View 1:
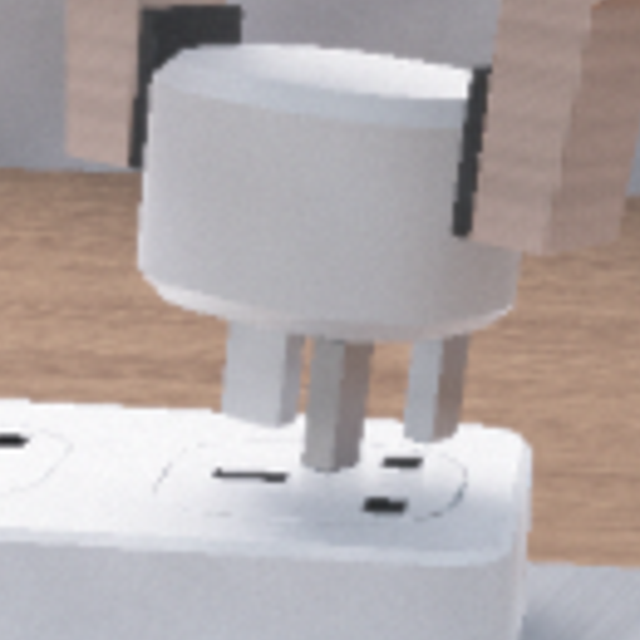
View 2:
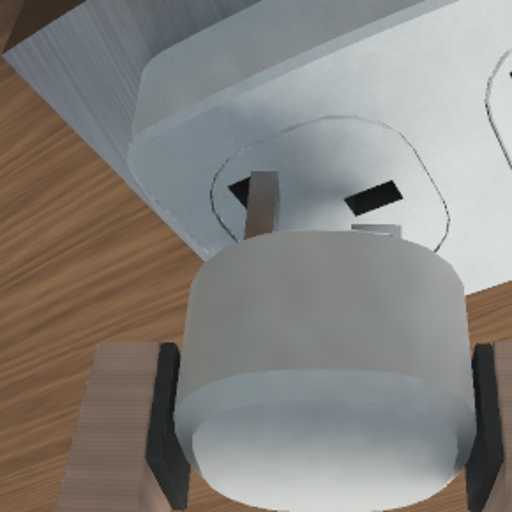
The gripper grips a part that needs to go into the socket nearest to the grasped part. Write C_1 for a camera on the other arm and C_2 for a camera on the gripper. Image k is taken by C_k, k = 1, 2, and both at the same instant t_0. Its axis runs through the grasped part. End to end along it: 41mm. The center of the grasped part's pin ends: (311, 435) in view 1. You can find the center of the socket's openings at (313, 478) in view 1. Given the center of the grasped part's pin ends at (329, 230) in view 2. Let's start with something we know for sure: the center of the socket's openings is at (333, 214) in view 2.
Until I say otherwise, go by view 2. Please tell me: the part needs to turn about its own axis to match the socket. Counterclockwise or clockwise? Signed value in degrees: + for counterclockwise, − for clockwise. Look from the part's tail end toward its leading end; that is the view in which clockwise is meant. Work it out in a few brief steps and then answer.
Across its leading end, its midline runs from (259, 230) to (400, 230)
Matched to the socket, that would run from (268, 250) to (394, 209)
So it's rolled about 26° clockwise
=> +26
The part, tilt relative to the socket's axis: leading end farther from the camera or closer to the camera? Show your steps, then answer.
Leading end at (329, 230)
30 mm back along its center line: (326, 391)
If it were straight, that would be at (341, 387)
The difference has a component of 3.3 px farther from the camera
At about 3.74 px/mm, that's 3.3 / 3.74 = 0.9 mm
Its tail end leans asin(0.9 / 30) = 2° that way, so its leading end points closer to the camera
=> closer
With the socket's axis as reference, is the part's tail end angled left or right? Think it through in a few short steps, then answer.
Leading end at (329, 230)
30 mm back along its center line: (326, 391)
If it were straight, that would be at (341, 387)
The difference has a component of 15.4 px left
At about 7.09 px/mm, that's 15.4 / 7.09 = 2.2 mm
Its tail end leans asin(2.2 / 30) = 4° that way, so its leading end points right
=> left
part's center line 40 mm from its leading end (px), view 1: (348, 84)
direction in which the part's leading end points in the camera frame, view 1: [-0.11, 0.92, 0.37]
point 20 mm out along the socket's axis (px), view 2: (340, 307)
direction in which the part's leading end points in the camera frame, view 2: [0.00, -0.85, 0.52]
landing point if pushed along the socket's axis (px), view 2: (327, 206)
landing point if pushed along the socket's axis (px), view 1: (310, 483)
